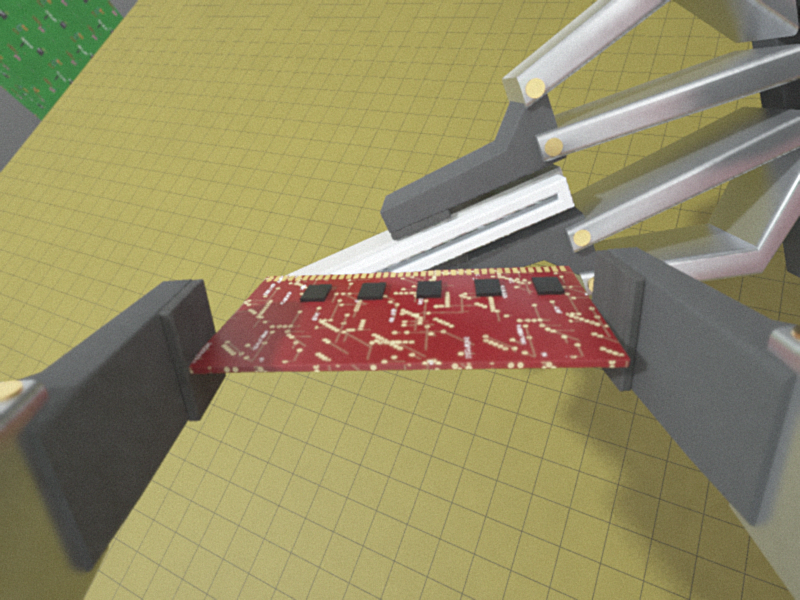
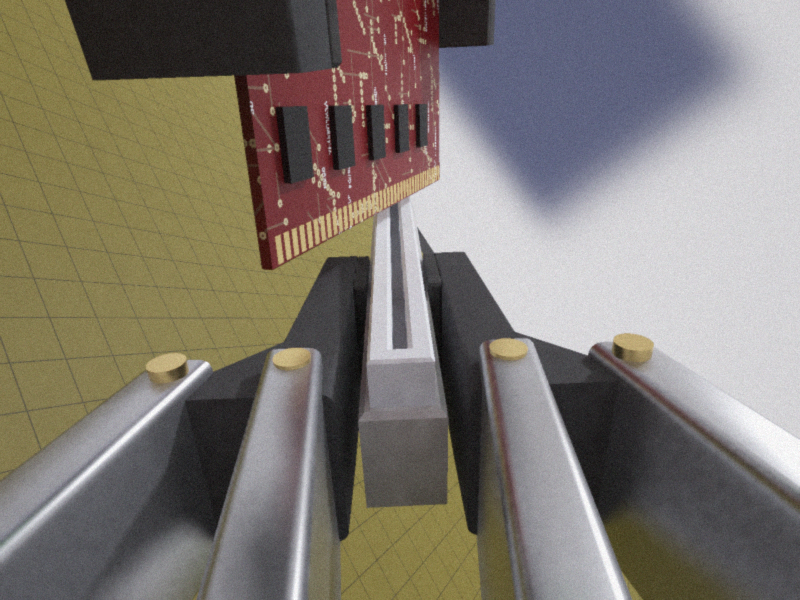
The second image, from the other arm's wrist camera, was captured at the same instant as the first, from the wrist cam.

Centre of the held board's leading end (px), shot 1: (413, 273)
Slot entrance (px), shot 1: (417, 258)
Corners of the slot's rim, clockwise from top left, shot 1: (289, 310), (552, 195), (555, 202), (293, 315)
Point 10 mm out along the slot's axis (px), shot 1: (419, 269)
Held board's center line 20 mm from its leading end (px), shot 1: (408, 304)
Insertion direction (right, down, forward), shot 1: [-0.02, -0.38, 0.93]
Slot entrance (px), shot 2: (395, 234)
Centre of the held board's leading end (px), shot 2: (382, 208)
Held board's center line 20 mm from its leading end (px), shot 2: (377, 99)
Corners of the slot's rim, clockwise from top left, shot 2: (389, 183), (396, 183), (407, 339), (391, 340)
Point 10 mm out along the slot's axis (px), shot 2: (392, 183)
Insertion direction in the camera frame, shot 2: [0.04, 0.88, 0.47]
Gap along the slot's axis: 4 mm
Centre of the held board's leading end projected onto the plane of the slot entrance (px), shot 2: (384, 230)
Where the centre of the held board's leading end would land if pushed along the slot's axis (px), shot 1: (412, 268)
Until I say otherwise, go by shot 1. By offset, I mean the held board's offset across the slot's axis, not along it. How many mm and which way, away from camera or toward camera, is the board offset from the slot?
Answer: 3 mm away from the camera.
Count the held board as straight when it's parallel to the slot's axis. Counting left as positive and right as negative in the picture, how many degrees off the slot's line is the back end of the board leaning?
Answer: 6°
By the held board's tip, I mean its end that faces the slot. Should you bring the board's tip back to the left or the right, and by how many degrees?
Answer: The left, 6°
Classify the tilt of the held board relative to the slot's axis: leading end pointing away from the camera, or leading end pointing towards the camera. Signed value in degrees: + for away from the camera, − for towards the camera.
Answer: -1
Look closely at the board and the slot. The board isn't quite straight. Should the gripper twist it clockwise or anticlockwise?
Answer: anticlockwise
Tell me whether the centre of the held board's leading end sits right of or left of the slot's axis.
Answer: Left
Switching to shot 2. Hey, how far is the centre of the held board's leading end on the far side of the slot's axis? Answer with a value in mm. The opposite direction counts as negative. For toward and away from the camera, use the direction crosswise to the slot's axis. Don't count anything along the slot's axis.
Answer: 2
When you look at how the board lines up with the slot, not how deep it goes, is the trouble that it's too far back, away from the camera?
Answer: Yes
